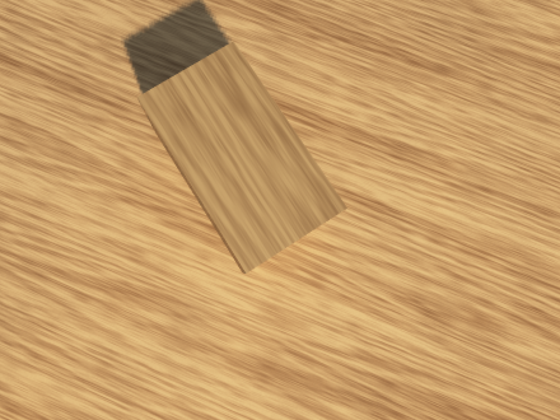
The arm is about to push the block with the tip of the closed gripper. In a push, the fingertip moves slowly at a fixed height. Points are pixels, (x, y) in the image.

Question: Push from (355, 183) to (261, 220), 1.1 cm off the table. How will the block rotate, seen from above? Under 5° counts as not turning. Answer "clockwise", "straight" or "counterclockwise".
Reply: clockwise
